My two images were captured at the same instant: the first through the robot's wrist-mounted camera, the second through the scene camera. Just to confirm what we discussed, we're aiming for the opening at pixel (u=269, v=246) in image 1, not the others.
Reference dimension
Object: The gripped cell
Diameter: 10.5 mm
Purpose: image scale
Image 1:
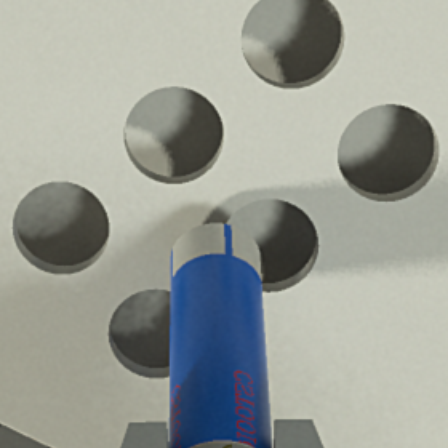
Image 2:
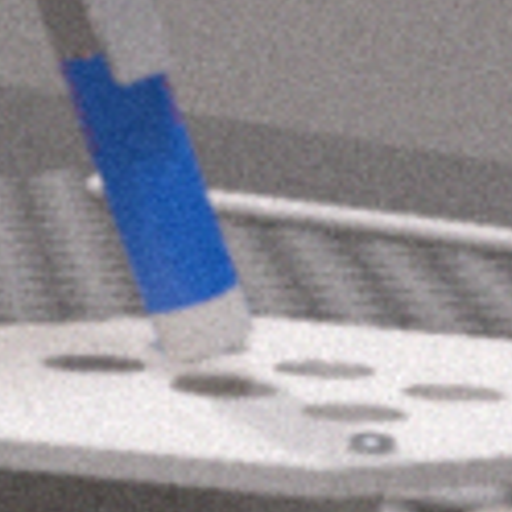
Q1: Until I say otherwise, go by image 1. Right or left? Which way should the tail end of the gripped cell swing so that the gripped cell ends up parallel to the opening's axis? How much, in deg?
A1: Right, 2°
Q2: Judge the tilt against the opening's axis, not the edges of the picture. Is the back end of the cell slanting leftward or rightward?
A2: It slants leftward.
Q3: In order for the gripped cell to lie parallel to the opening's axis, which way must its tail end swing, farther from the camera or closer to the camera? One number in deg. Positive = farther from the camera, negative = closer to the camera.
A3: -21
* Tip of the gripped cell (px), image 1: (215, 256)
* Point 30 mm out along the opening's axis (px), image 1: (285, 338)
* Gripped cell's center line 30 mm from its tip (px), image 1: (220, 442)
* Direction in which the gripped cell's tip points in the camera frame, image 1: [0.05, -0.62, 0.78]
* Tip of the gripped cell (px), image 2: (210, 346)
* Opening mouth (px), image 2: (223, 388)
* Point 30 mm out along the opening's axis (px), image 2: (231, 108)
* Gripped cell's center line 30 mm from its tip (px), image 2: (118, 85)
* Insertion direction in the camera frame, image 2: [-0.07, 0.97, 0.25]
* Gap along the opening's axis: 3 mm
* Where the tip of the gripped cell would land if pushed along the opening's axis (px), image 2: (209, 376)
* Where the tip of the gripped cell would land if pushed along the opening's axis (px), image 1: (214, 247)
